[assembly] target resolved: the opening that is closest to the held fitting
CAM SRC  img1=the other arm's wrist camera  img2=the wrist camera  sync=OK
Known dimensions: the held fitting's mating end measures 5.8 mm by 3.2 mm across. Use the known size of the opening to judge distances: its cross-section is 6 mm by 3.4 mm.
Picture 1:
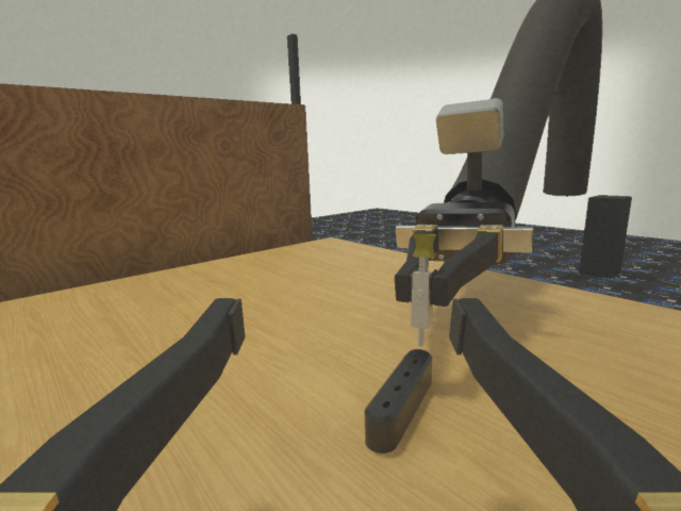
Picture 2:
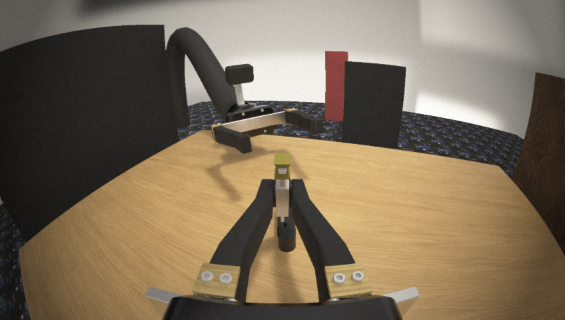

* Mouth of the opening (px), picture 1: [415, 361]
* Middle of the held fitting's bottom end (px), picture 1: [421, 345]
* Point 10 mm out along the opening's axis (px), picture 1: [416, 347]
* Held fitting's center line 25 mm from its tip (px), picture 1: [422, 307]
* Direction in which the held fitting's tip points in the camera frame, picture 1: [-0.02, 1.00, 0.08]
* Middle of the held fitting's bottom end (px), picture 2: [282, 219]
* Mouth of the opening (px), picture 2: [285, 224]
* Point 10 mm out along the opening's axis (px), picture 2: [284, 217]
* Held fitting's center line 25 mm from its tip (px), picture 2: [282, 202]
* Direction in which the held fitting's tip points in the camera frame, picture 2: [0.00, 0.80, 0.60]
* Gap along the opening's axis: 10.0 mm
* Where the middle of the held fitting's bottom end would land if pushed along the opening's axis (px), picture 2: [282, 227]
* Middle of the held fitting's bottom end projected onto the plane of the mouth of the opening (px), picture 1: [420, 359]
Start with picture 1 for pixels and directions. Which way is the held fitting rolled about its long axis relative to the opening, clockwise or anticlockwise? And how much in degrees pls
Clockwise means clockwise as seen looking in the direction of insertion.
Can't tell exactly from this view: probably between 23° clockwise and 31° anticlockwise. I'd look again from closer, or from another side.
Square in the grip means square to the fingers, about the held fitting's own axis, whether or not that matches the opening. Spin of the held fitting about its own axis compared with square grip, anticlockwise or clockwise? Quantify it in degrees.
Unclear from this view: somewhere between 36° clockwise and 18° anticlockwise. I'd look again from closer, or from another side.
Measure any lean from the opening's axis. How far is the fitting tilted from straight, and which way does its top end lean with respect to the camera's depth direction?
11 degrees, top end away from the camera
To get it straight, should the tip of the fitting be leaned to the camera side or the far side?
Lean it 11° to the far side.
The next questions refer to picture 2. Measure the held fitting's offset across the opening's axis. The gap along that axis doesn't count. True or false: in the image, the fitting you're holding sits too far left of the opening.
True
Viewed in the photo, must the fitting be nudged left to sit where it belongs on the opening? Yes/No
No
